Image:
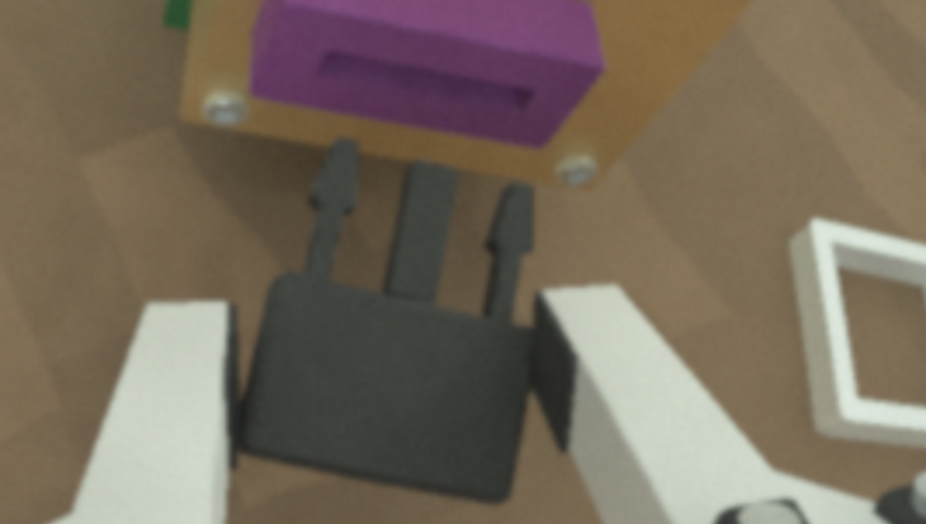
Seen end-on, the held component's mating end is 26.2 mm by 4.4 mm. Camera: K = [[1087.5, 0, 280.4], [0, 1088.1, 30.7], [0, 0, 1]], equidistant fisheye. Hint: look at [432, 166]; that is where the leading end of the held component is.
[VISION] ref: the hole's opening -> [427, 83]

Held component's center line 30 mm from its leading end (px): [381, 427]
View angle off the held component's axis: 72°
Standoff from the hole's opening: 12.0 mm
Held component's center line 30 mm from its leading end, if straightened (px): [445, 415]
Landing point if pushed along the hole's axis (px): [427, 83]
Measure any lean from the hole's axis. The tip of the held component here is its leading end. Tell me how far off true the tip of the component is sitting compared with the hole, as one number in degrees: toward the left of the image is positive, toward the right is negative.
-13°
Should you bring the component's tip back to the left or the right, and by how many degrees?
The left, 13°
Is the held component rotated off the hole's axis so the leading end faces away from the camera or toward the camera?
Toward
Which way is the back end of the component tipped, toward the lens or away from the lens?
Away from the lens
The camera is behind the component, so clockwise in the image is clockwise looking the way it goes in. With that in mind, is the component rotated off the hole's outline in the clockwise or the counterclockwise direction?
It's rotated off in the counterclockwise direction.
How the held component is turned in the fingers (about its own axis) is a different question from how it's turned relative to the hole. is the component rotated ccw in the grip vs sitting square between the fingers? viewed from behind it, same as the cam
no
